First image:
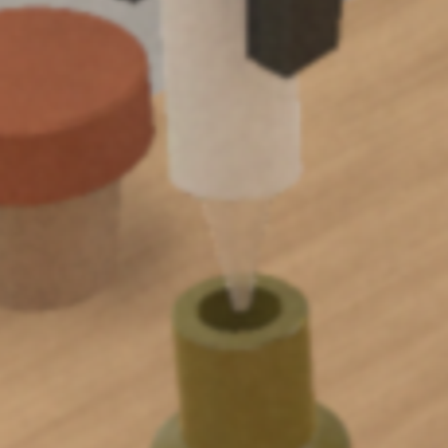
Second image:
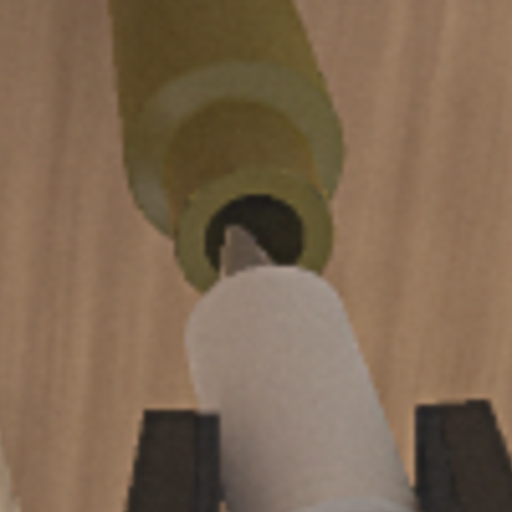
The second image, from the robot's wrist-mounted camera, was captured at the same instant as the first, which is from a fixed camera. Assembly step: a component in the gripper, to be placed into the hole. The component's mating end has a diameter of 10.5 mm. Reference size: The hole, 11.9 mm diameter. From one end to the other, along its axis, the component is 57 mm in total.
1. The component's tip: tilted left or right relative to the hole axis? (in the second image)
left
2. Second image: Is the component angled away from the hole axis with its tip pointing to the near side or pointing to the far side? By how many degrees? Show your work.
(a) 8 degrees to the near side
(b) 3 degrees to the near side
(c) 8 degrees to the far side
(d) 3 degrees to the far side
If it were straight, the component would be seen about 27° from end-on
It's seen about 35° from end-on
Its tail end leans 35 - 27 = 8° to the far side, so its tip points to the near side
Answer: a
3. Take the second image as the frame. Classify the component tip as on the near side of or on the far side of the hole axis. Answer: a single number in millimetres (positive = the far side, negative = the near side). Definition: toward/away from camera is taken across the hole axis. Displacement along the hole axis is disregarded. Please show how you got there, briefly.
The second image: tip at (234, 232), hole at (254, 240)
The first image: tip at (241, 307), hole at (239, 308)
Let g be the gap along the axis, d the offset away from the second image's camera, and s the offset to the right in the second image
s ≈ -2.1 mm
In the second image it looks -1.4 mm out along the axis: 0.47 g + 0.89 d + 0.01 s = -1.4
In the first image it looks 0.2 mm out along the axis: 0.84 g + 0.46 d + 0.29 s = 0.2
Solving: g = 2.5 mm, d = -2.9 mm
Answer: -2.9
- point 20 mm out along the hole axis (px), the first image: (229, 180)
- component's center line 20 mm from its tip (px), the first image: (235, 167)
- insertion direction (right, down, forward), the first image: [0.00, 0.81, 0.59]
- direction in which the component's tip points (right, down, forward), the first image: [-0.01, 0.88, 0.47]
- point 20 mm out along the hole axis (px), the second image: (275, 324)
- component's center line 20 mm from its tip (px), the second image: (266, 336)
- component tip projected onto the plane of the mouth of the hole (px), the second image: (232, 222)
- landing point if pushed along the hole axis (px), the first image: (242, 323)
